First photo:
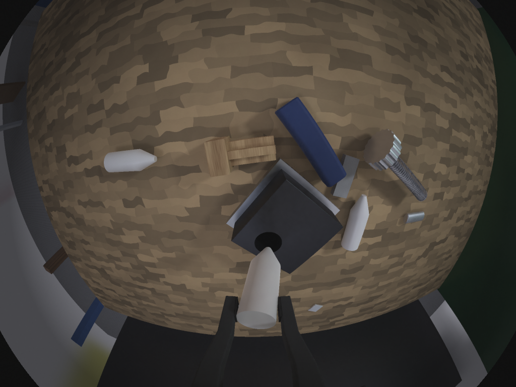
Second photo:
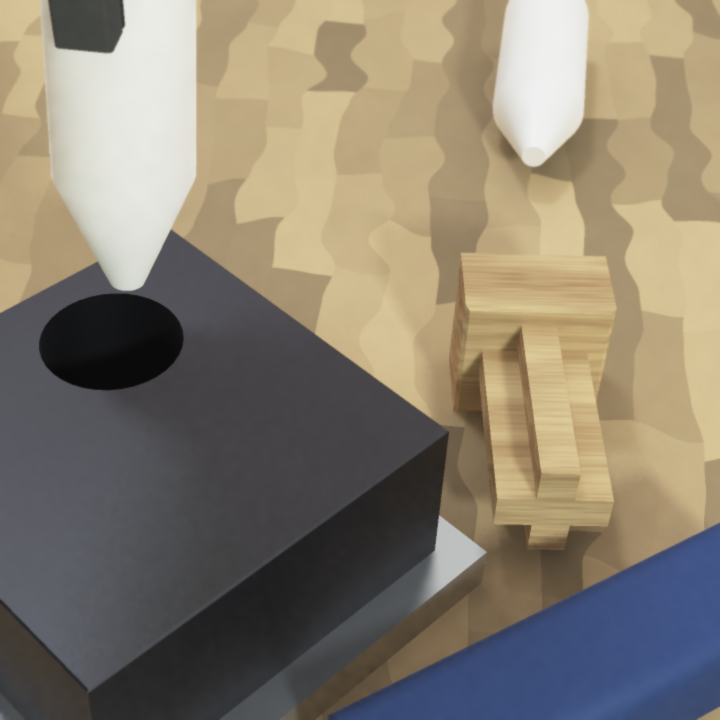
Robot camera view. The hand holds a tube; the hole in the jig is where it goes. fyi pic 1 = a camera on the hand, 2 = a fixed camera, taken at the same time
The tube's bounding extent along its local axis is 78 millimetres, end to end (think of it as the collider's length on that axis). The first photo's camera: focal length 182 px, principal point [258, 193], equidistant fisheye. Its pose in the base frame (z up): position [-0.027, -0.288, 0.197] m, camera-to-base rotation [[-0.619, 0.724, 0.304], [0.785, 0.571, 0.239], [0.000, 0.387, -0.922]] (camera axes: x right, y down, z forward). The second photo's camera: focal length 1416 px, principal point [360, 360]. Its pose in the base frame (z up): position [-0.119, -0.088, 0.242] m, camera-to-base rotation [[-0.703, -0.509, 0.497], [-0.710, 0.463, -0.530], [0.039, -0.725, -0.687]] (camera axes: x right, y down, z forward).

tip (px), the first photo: [267, 249]
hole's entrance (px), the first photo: [268, 243]
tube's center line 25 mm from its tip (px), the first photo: [265, 267]
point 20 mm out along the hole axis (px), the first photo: [269, 255]
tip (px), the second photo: [127, 281]
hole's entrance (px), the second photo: [111, 340]
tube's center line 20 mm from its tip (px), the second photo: [124, 191]
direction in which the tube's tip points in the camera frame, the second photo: [-0.07, 0.81, 0.58]
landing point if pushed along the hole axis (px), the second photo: [132, 338]
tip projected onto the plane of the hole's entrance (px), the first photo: [267, 240]

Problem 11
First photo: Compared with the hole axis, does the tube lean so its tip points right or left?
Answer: right

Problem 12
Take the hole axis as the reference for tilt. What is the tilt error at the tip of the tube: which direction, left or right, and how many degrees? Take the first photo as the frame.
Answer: Right, 8°

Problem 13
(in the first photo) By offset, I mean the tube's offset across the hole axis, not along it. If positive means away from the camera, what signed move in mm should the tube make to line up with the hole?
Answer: +4.2 mm

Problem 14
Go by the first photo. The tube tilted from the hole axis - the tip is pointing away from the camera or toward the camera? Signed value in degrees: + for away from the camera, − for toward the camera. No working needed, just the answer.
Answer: 1

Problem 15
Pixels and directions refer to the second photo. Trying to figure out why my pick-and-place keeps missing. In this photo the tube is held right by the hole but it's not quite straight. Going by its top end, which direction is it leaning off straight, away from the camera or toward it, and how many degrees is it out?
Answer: Away from the camera, 8°

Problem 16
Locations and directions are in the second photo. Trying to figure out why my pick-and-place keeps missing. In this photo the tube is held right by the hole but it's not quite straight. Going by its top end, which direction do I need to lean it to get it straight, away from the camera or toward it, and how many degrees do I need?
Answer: Toward the camera, 8°

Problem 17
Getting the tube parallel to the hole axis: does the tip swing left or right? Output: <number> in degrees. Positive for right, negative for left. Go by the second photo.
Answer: 3
